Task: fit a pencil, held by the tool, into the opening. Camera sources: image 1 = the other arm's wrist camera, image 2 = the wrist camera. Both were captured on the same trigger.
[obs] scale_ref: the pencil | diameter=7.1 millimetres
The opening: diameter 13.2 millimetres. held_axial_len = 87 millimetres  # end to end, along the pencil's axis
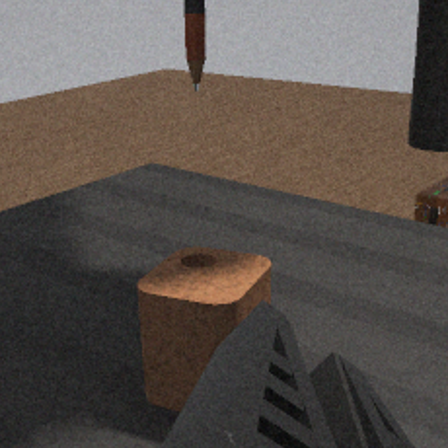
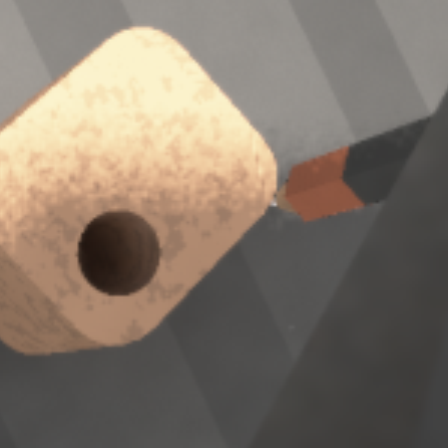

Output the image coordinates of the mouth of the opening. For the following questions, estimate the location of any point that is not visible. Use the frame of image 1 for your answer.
(198, 260)
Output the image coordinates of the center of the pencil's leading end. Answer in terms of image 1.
(196, 91)
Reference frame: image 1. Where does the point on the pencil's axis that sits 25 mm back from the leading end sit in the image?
(194, 8)
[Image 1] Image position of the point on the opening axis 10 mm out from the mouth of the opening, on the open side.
(198, 234)
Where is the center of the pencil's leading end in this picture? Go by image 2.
(274, 202)
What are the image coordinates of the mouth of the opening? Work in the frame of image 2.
(119, 252)
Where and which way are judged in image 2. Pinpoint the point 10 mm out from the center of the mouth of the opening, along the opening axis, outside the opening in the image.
(141, 246)
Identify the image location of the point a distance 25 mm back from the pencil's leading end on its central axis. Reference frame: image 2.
(378, 169)
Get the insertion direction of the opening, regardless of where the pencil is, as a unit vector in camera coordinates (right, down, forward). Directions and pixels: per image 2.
[-0.48, 0.25, 0.84]
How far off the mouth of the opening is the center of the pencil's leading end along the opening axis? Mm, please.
60 mm
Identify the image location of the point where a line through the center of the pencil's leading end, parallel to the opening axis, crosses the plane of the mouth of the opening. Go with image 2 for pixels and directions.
(111, 253)
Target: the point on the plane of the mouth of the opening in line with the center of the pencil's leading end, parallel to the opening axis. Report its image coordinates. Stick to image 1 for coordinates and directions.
(202, 259)
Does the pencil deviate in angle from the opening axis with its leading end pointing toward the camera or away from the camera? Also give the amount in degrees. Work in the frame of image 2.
0°
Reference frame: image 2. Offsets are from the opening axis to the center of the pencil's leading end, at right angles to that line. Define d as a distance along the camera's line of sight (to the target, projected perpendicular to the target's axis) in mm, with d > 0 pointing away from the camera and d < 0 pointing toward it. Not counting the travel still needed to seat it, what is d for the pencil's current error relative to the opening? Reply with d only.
-1
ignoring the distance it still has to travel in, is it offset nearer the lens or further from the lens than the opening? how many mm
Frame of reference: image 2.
nearer the lens, 1 mm
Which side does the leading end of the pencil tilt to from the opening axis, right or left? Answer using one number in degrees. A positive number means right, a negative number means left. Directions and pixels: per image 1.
0
